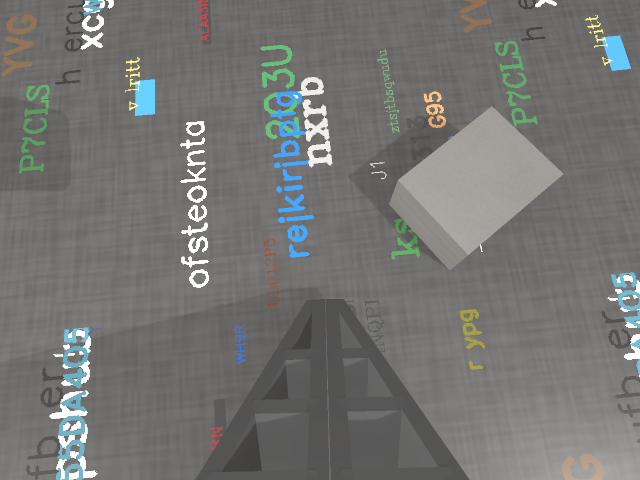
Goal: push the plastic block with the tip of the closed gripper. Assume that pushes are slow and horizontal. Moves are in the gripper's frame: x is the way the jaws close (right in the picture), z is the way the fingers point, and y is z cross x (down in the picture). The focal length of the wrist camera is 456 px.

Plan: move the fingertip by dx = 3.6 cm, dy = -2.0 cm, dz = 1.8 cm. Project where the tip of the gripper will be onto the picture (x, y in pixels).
[443, 215]

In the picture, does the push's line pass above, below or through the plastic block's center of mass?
Through it

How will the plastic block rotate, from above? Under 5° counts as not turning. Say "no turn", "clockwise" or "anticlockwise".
no turn
